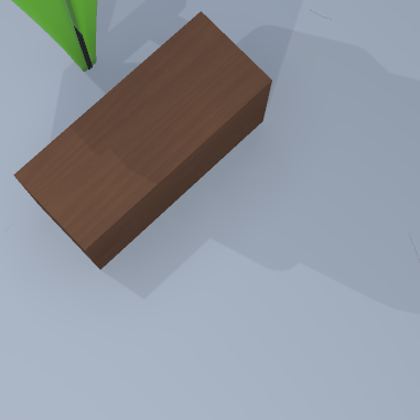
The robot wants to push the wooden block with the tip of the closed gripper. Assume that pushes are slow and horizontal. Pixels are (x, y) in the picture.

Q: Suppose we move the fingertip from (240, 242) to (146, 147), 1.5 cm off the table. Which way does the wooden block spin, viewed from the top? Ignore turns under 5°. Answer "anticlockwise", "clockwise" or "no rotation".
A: no rotation
